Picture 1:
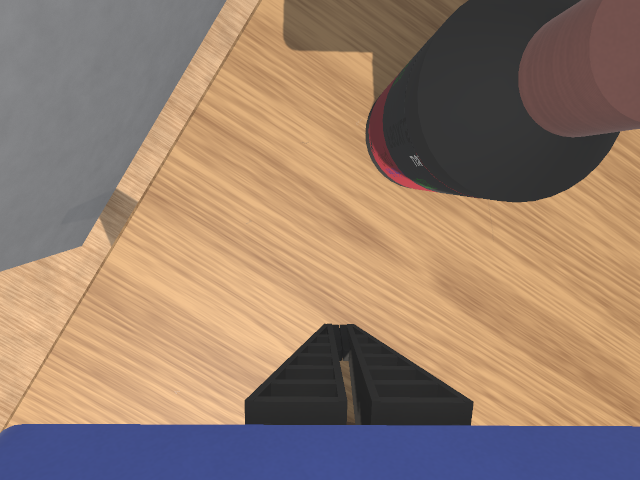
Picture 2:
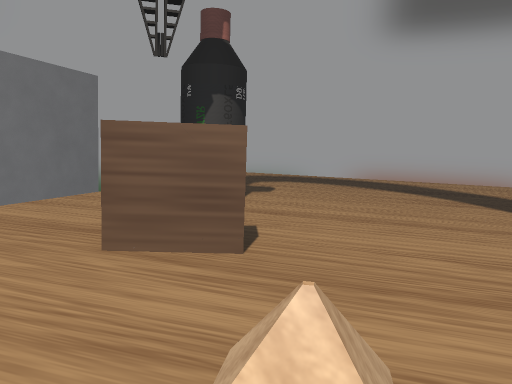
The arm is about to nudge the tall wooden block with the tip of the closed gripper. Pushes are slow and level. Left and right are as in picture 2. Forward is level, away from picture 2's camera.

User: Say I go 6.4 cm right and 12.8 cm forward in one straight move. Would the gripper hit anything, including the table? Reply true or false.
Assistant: true
